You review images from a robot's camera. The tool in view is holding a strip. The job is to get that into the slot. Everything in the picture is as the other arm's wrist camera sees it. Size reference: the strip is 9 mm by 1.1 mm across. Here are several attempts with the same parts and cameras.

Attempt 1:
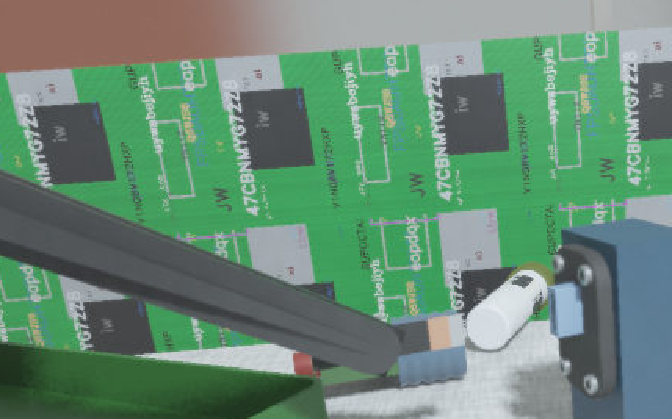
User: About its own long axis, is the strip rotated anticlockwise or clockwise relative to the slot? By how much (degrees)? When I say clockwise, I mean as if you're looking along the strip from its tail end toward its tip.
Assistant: 6° anticlockwise
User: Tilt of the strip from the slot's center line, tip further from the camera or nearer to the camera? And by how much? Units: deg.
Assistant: 0°
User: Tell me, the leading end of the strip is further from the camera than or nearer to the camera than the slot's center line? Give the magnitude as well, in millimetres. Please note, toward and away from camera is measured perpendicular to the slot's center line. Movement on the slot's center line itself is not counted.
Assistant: 24 mm further
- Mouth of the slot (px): (552, 312)
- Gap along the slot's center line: 19 mm

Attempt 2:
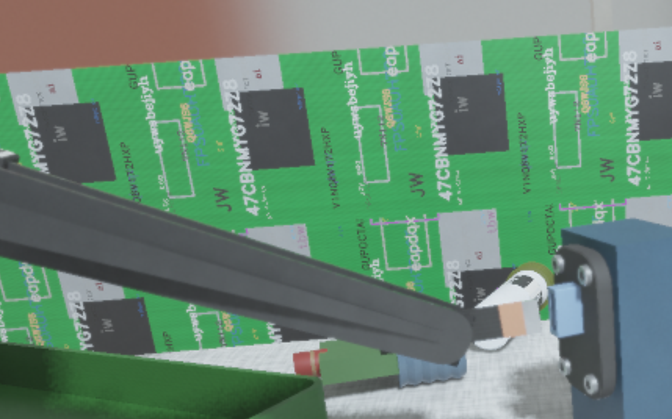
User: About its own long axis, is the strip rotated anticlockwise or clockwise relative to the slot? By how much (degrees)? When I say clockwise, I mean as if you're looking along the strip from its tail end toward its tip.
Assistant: 0°
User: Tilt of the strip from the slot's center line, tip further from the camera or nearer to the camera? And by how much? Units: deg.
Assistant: 24° nearer
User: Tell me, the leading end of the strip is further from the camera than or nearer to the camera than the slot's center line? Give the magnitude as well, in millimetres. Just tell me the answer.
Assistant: 7 mm nearer
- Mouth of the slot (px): (552, 312)
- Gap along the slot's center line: 6 mm

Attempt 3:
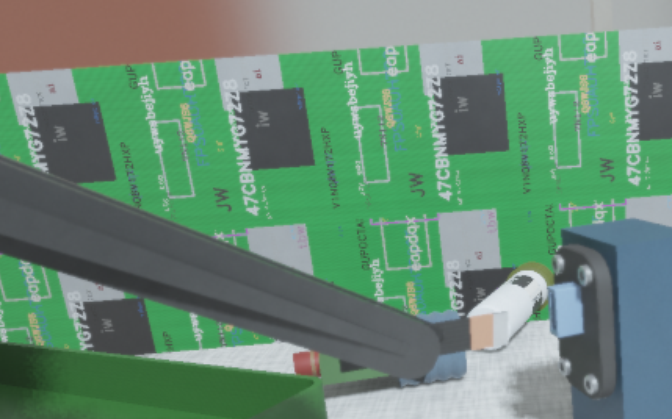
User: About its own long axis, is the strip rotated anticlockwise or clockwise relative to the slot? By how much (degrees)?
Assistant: 9° clockwise
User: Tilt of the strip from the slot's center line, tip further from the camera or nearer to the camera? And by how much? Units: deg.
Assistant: 1° further
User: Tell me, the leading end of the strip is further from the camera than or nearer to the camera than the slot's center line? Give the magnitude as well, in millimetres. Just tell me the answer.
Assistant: 5 mm nearer
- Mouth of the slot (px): (552, 312)
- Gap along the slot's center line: 15 mm

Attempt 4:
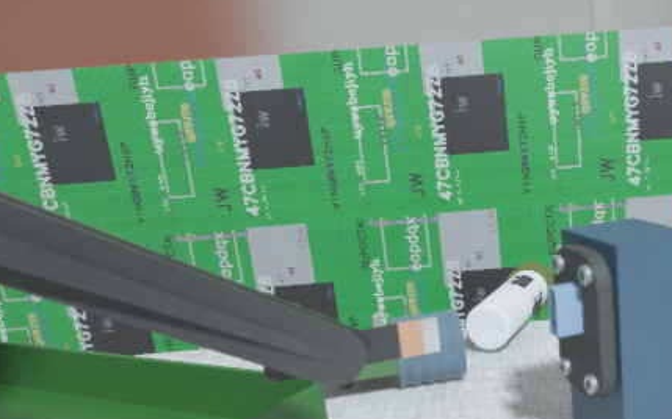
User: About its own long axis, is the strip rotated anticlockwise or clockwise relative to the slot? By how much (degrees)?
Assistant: 0°
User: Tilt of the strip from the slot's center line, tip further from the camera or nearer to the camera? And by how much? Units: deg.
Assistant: 0°
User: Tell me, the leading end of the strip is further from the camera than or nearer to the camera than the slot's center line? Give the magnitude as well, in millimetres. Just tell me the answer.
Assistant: 0 mm
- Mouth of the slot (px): (552, 312)
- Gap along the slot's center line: 32 mm

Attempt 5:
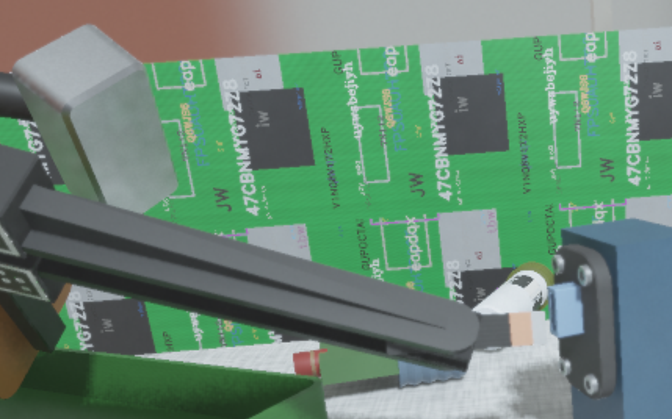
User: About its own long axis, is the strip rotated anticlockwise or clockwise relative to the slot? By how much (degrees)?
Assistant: 20° anticlockwise
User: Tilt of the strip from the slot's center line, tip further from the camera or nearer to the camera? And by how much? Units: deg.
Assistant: 0°
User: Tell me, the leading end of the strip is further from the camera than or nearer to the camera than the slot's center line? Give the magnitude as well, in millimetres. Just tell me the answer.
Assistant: 1 mm further
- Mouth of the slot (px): (552, 312)
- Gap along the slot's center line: 2 mm

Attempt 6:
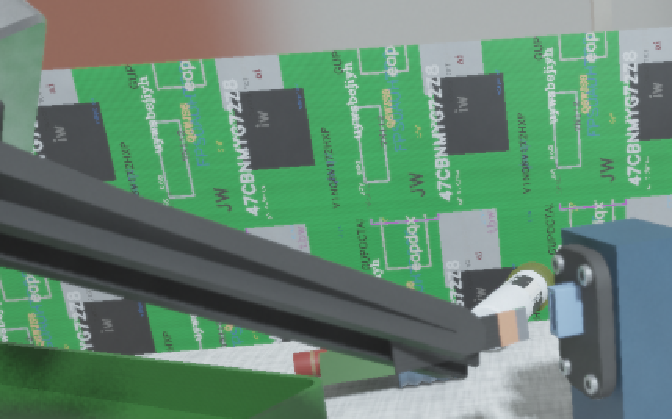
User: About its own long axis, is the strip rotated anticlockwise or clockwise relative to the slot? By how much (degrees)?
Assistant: 9° anticlockwise
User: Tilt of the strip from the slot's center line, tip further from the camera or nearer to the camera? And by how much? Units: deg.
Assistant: 21° further
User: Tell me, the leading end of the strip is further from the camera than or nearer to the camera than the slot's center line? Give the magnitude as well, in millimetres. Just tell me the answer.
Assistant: 4 mm further
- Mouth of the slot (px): (552, 312)
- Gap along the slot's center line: 6 mm

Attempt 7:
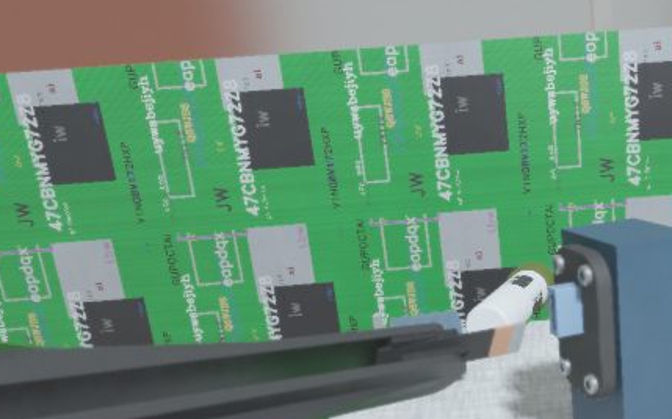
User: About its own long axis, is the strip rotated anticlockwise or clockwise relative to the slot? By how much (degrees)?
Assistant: 22° clockwise
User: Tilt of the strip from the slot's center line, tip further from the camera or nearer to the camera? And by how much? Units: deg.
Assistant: 18° further
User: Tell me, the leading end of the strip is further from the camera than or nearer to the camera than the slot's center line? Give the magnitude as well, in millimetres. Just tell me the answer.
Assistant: 1 mm nearer
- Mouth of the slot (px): (552, 312)
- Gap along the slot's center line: 11 mm

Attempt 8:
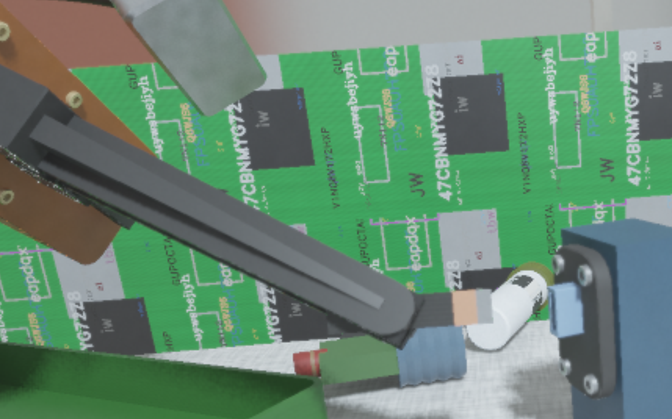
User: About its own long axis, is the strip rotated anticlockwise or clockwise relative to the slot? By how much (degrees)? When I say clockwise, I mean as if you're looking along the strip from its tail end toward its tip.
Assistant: 11° anticlockwise
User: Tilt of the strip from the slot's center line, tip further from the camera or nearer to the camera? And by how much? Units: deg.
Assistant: 20° nearer
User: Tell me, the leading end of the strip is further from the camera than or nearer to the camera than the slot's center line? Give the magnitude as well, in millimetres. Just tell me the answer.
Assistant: 1 mm nearer
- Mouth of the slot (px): (552, 312)
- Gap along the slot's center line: 17 mm
